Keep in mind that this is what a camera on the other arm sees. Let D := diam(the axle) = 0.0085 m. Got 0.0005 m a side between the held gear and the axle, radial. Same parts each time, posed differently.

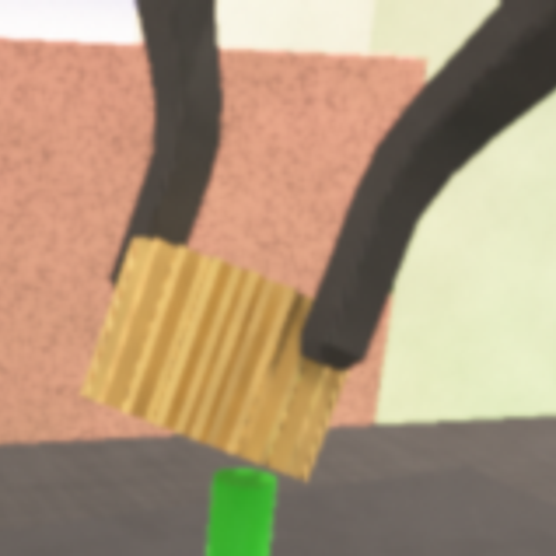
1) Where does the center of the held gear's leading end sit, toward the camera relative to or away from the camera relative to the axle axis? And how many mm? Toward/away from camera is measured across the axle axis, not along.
toward, 6.6 mm

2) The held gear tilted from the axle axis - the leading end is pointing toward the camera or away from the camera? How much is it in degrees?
toward, 15°
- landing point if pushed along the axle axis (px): (190,488)

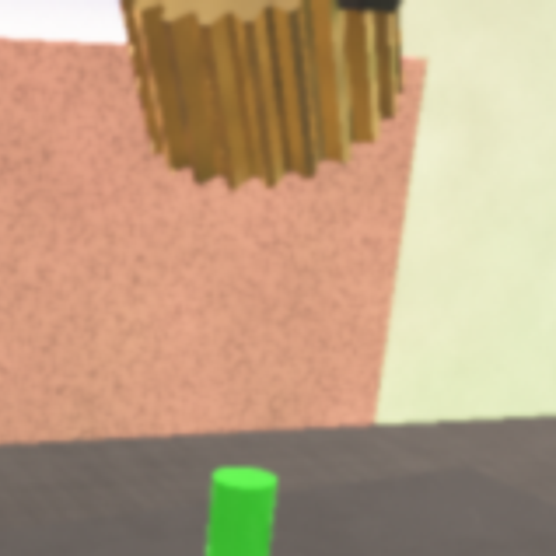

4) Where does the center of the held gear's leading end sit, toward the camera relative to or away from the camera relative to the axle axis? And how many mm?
away, 2.7 mm

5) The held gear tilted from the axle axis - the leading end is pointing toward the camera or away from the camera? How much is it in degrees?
away, 30°
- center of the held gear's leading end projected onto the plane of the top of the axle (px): (237,471)

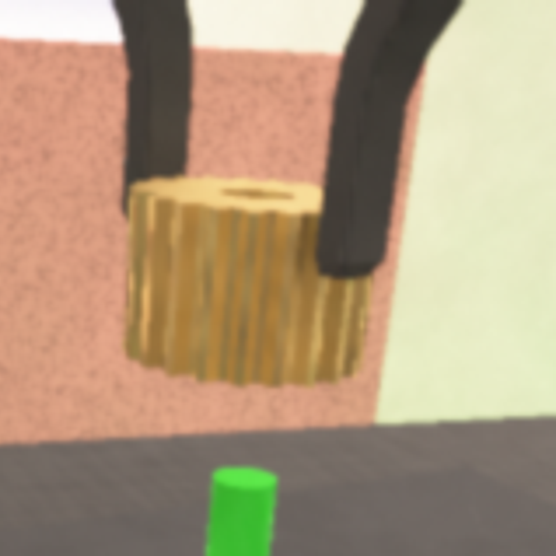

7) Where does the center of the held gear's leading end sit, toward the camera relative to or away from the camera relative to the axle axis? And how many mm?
away, 0.7 mm

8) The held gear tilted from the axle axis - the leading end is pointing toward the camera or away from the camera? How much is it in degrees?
0°
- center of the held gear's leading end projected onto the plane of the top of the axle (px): (231,475)

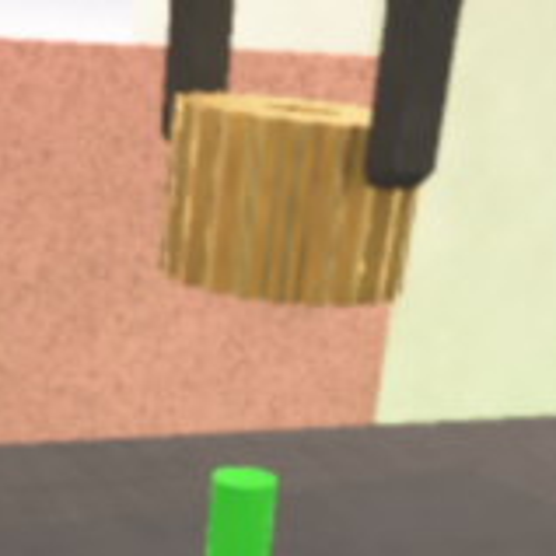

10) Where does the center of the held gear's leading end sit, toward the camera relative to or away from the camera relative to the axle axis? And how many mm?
away, 3.4 mm

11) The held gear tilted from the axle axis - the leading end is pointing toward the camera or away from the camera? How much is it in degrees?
away, 1°
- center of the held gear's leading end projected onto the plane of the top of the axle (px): (260,471)

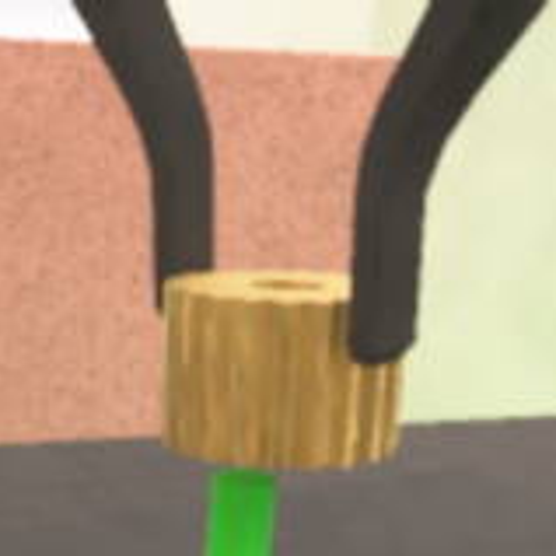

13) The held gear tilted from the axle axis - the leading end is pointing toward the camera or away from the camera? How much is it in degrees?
toward, 3°
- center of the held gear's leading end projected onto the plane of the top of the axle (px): (273,479)

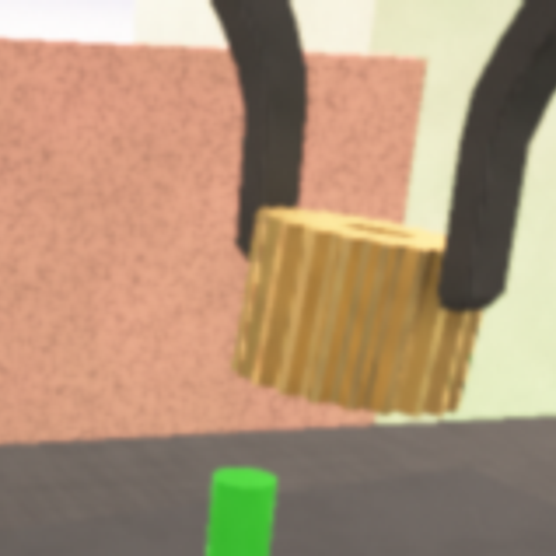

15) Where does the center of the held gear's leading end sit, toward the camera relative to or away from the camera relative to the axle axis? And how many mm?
away, 6.7 mm

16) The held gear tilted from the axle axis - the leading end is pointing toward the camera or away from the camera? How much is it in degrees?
toward, 3°
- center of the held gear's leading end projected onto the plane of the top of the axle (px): (333,471)

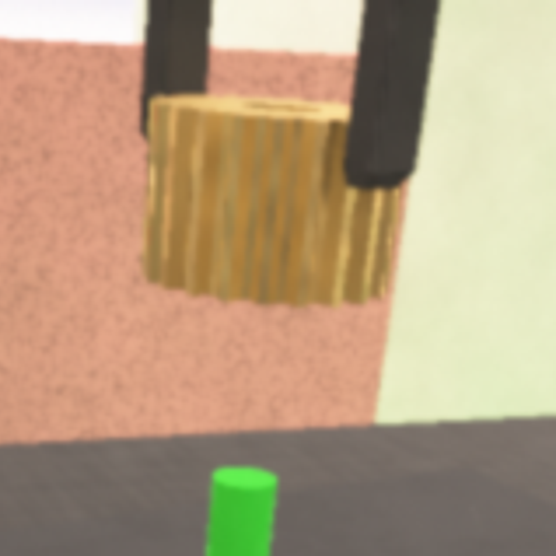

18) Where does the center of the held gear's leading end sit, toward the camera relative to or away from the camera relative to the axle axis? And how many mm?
0.0 mm

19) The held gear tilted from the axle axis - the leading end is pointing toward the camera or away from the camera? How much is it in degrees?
0°
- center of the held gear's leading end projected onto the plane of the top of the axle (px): (244,477)

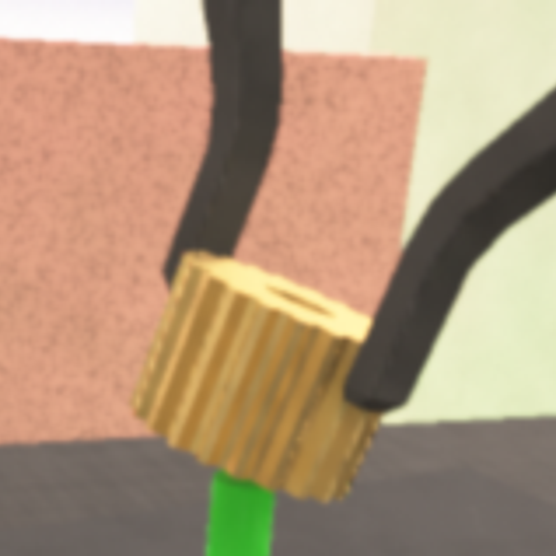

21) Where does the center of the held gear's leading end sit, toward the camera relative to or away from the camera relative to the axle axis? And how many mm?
toward, 3.0 mm

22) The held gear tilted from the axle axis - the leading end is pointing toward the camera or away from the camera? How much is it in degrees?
toward, 3°
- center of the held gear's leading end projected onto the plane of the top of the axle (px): (235,483)
